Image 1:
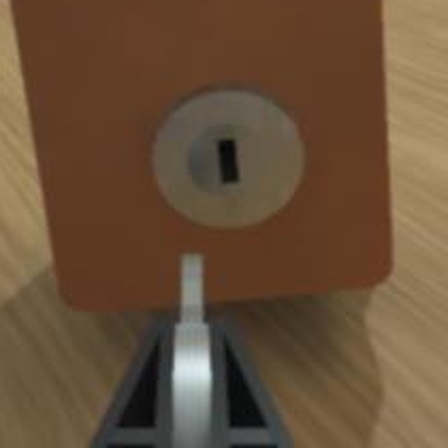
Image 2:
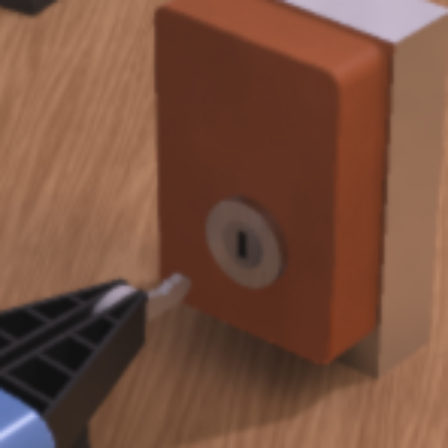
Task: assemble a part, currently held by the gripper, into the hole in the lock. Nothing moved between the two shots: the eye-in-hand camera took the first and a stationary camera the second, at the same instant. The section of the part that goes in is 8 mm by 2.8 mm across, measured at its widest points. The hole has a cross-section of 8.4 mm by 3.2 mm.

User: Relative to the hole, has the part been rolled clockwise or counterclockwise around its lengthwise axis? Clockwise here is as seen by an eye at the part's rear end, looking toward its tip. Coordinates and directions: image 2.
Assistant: clockwise
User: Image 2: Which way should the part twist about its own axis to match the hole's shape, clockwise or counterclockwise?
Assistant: counterclockwise
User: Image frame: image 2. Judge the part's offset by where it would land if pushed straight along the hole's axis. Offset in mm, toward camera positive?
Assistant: -9.7 mm
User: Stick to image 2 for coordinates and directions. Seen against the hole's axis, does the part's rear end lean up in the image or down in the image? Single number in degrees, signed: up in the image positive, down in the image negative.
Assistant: 0
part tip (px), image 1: [191, 261]
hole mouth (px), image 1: [228, 161]
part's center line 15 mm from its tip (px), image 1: [191, 337]
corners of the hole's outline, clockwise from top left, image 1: [216, 139], [235, 137], [239, 182], [221, 184]
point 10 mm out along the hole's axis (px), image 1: [231, 195]
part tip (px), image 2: [186, 280]
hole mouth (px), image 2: [242, 244]
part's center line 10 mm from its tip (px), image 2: [163, 295]
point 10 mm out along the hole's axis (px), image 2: [219, 259]
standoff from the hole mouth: 15.7 mm
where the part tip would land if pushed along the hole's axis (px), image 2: [222, 258]
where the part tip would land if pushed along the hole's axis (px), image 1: [191, 201]
